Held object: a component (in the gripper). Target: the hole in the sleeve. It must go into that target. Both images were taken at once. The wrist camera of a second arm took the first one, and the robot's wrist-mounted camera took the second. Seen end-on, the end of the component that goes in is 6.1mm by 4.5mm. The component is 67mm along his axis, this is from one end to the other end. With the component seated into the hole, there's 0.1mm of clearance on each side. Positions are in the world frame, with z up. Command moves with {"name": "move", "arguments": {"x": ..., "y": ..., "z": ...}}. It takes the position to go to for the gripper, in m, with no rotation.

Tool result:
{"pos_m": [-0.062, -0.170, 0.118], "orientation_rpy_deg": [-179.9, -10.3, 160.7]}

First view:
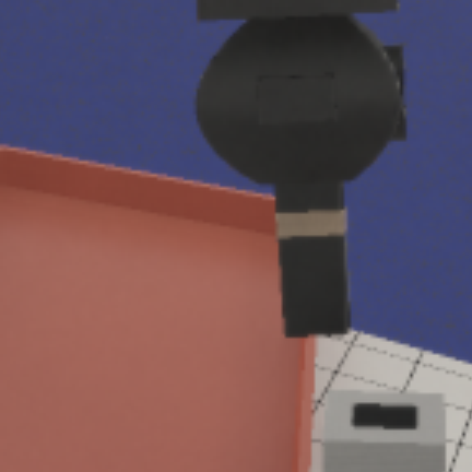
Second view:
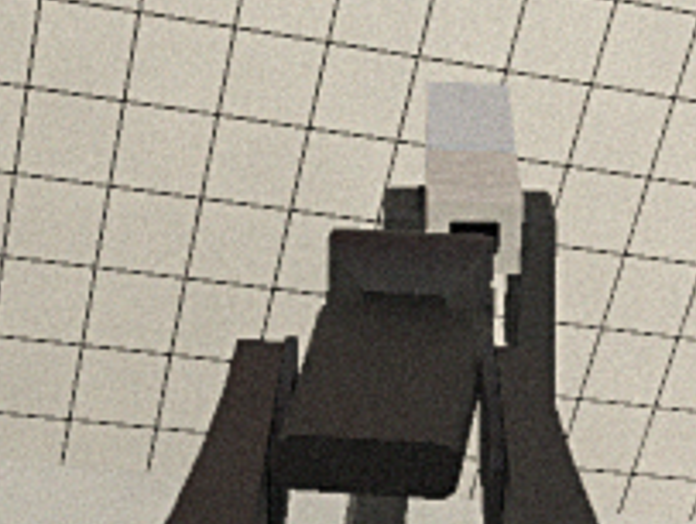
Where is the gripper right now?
[-0.062, -0.170, 0.118]
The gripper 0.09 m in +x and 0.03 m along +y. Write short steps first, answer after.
Now at [-0.062, -0.170, 0.118]
Move by [0.090, 0.030, 0.000]
x: -0.062 + 0.090 = 0.028
y: -0.170 + 0.030 = -0.140
z: 0.118 + 0.000 = 0.118
Answer: {"name": "move", "arguments": {"x": 0.028, "y": -0.140, "z": 0.118}}
